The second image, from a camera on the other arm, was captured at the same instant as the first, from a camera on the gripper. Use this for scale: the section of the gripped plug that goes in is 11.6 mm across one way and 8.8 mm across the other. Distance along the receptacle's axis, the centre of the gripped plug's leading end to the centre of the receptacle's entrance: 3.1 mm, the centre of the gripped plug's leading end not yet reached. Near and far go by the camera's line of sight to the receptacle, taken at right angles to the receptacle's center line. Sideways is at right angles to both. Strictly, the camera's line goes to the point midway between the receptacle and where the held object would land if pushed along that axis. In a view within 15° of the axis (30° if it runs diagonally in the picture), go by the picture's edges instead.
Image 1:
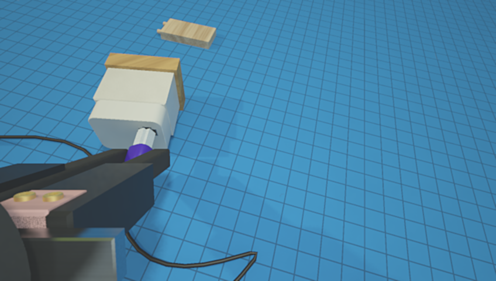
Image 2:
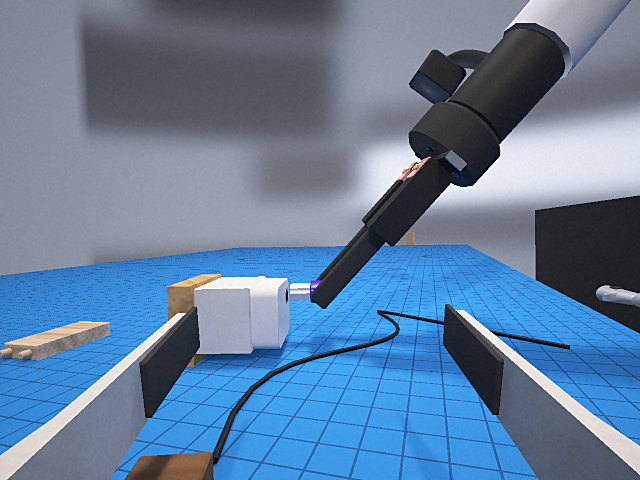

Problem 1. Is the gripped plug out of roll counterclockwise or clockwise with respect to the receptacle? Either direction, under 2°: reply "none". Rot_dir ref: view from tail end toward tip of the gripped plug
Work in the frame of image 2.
Counterclockwise
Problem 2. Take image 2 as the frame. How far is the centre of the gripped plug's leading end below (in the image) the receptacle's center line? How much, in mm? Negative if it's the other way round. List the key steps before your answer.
Tip at (290, 292), receptacle at (286, 296)
Gap along the axis ≈ 3.1 mm
Pushed straight in, it lands at (286, 292)
Its miss has a component of 4.6 px up in the image
Scale that way ≈ 1.35 px/mm
Offset = 4.6 / 1.35 = 3.4 mm
Answer: -3.4
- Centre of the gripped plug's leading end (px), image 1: (146, 132)
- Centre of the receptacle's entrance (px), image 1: (148, 132)
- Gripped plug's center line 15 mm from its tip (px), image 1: (141, 149)
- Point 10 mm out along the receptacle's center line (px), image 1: (145, 142)
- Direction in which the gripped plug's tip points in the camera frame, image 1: [0.01, -0.80, 0.59]
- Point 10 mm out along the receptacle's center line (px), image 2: (300, 296)
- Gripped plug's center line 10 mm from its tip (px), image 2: (304, 291)
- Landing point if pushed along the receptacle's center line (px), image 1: (147, 129)
